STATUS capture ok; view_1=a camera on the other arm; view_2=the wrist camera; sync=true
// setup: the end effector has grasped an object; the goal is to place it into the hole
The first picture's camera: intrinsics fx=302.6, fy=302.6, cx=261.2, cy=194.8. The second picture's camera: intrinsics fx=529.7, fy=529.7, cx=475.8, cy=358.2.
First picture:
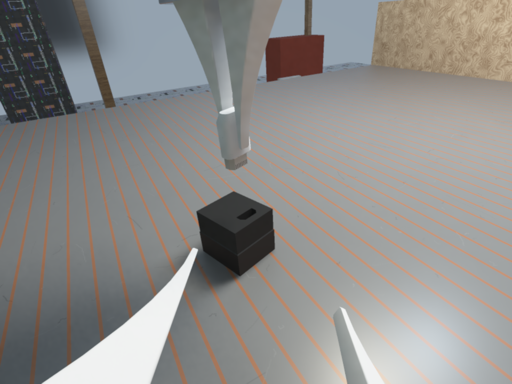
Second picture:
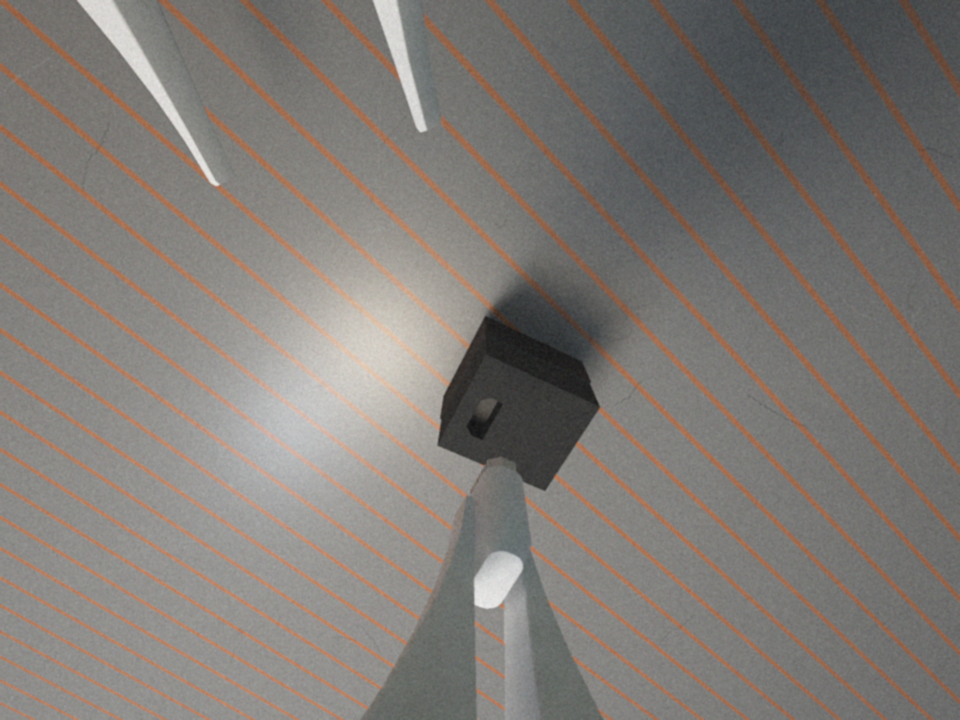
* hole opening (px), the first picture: [247, 214]
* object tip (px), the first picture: [238, 165]
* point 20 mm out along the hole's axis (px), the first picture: [245, 193]
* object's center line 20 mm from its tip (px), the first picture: [234, 140]
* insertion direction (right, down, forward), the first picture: [0.05, 0.86, 0.51]
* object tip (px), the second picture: [490, 480]
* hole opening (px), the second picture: [483, 417]
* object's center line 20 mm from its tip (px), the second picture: [491, 521]
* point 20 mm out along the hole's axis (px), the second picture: [483, 445]
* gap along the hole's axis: 47 mm
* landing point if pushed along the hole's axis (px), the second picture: [488, 407]
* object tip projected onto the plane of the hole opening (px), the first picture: [243, 217]
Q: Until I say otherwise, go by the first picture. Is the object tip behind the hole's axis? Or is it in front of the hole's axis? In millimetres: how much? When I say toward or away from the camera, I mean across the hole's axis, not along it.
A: 3 mm in front
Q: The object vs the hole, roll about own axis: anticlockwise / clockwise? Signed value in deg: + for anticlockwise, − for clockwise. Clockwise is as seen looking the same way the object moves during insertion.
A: 0
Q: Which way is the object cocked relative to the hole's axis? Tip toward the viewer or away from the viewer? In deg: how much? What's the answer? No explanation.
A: 2° away
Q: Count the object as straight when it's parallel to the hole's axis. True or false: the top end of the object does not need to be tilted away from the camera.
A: False
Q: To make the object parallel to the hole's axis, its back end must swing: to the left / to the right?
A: right
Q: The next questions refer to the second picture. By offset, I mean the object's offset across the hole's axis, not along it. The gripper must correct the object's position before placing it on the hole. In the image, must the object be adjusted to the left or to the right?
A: To the left
